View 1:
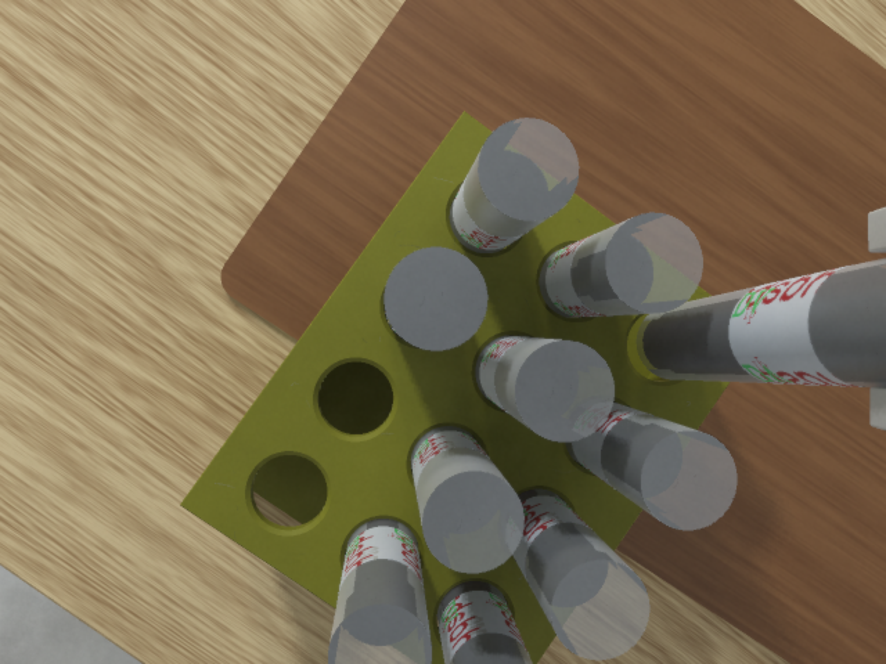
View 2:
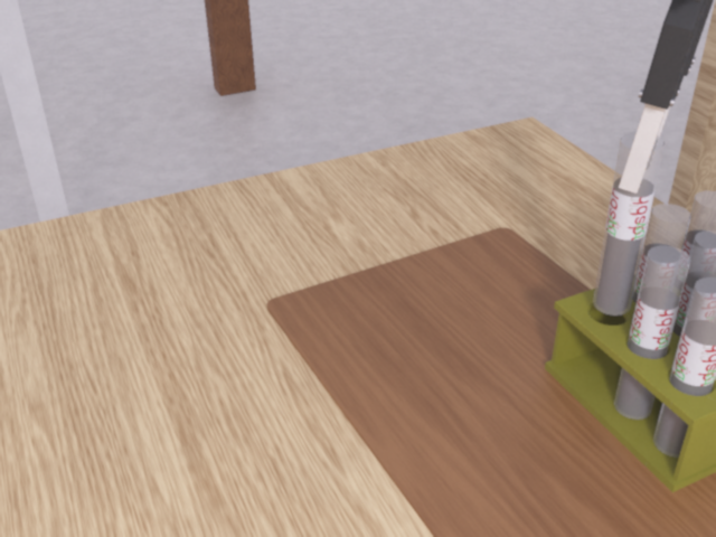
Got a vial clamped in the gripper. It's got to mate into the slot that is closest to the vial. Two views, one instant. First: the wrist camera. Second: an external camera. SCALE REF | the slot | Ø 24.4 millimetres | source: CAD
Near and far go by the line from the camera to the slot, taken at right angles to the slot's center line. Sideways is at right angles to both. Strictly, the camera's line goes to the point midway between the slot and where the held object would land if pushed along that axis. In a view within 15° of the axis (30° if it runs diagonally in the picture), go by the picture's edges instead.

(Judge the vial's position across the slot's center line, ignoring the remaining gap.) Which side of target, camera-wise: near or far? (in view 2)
Near.
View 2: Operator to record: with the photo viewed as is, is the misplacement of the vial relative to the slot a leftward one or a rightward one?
Rightward
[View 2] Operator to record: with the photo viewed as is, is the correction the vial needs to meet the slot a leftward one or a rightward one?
Leftward
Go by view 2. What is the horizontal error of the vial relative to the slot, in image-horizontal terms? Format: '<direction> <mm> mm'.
right 0.8 mm
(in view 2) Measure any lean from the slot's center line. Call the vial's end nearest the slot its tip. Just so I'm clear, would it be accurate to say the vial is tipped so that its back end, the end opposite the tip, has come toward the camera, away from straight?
Yes
